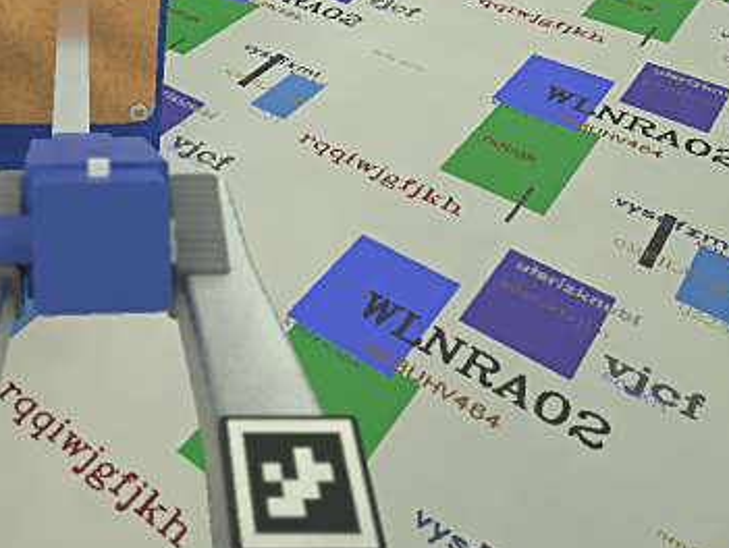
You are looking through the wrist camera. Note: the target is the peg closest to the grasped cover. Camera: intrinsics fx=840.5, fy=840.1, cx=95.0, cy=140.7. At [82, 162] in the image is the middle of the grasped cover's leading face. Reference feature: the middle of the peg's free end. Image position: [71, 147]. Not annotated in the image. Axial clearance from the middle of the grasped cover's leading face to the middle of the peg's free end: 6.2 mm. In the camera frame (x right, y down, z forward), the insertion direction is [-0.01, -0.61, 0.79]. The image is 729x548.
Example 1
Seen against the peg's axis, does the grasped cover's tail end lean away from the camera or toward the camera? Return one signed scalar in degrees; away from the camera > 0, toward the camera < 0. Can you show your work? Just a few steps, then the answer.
If it were straight, the grasped cover would be seen about 39° from end-on
It's seen about 8° from end-on
Its tail end leans 39 - 8 = 31° toward the camera, so its leading end points away from the camera
Answer: -31
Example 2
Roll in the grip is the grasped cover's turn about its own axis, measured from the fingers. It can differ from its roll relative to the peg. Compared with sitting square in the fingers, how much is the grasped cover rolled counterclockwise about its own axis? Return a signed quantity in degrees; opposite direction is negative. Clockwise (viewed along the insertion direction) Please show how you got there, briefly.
Across its leading end, its midline runs from [52, 163] to [111, 161]
Square in the fingers, that would run from [52, 162] to [111, 162]
So it's rolled about 1° counterclockwise
Answer: +1
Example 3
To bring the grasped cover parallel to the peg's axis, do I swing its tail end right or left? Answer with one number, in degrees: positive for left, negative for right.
+1
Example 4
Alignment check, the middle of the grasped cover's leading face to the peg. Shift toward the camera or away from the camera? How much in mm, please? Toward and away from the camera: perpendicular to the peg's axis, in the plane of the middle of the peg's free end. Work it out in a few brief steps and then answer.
Leading end at [82, 162], peg at [71, 147]
Gap along the axis ≈ 6.2 mm
Pushed straight on, it lands at [82, 146]
Its miss has a component of 0.4 px toward the camera
Scale that way ≈ 3.19 px/mm
Offset = 0.4 / 3.19 = 0.1 mm
Answer: Away, 0.1 mm
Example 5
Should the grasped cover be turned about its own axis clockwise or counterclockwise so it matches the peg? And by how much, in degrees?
0°
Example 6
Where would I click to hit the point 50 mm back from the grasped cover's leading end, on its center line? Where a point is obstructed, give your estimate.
[90, 199]
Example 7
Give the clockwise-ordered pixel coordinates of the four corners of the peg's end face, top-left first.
[52, 132], [89, 132], [89, 161], [53, 161]
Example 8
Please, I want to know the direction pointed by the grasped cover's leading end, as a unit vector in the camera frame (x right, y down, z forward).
[-0.05, -0.11, 0.99]
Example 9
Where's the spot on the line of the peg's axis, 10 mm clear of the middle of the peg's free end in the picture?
[70, 172]
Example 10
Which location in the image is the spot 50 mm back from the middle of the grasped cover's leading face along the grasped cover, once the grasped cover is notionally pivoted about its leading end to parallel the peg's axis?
[81, 323]
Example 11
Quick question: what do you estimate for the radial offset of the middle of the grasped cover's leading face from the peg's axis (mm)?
2.7 mm
